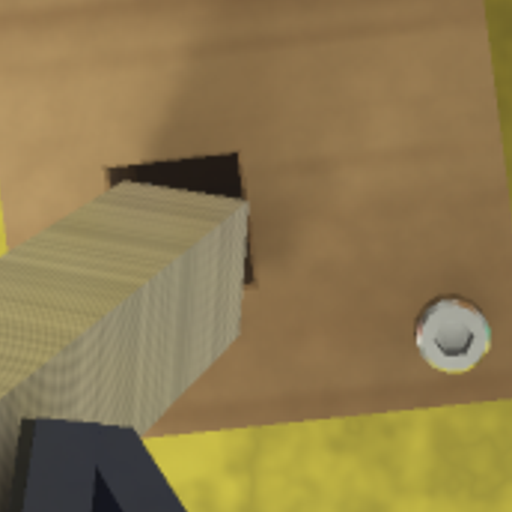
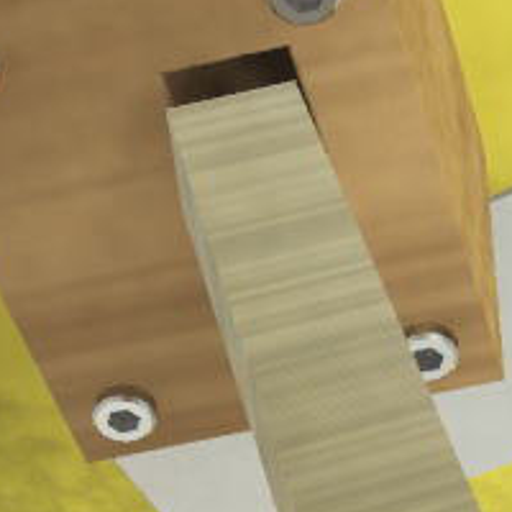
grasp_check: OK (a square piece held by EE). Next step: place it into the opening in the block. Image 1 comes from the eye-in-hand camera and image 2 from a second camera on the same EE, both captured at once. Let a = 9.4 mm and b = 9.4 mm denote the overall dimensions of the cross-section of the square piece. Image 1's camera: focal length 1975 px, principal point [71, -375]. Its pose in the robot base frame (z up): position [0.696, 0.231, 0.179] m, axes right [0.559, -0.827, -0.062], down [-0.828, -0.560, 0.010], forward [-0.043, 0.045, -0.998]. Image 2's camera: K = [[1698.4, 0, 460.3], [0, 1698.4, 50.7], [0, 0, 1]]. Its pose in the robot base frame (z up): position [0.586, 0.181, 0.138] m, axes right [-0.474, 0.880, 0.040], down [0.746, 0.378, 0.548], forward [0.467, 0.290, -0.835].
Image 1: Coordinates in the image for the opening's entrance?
[181, 226]
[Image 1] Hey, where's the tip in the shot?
[180, 257]
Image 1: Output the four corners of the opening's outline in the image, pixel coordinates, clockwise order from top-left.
[107, 169], [237, 153], [254, 284], [124, 299]
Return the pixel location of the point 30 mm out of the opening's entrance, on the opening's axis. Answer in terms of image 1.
[177, 386]
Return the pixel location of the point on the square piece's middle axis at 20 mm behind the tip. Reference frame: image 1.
[89, 330]
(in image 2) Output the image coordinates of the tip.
[237, 145]
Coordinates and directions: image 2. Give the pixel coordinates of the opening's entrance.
[243, 113]
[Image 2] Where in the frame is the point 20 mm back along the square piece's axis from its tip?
[307, 334]
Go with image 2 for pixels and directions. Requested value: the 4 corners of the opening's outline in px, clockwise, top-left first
[161, 76], [287, 48], [323, 150], [202, 176]
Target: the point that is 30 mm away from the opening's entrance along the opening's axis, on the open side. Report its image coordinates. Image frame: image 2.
[210, 399]
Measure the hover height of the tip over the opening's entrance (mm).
4.9
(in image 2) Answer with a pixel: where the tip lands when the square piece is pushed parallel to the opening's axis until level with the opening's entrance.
[242, 106]
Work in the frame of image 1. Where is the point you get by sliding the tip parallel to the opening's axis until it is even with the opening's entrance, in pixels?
[181, 235]
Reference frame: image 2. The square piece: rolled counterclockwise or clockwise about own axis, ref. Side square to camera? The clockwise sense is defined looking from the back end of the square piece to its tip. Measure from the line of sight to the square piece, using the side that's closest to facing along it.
clockwise
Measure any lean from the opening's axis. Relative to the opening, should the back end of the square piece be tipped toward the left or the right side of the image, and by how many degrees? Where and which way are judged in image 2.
Toward the left side, 17 degrees
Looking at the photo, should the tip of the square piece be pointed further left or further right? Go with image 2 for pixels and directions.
It should be pointed further right.
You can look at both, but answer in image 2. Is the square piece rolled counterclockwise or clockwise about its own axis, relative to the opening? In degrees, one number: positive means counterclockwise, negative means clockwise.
-11
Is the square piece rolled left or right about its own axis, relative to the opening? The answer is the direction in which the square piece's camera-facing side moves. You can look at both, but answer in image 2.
right
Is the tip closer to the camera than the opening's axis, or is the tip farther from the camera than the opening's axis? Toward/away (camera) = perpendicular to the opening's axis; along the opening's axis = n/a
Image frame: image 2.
closer
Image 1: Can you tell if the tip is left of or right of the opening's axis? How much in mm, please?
0.0 mm
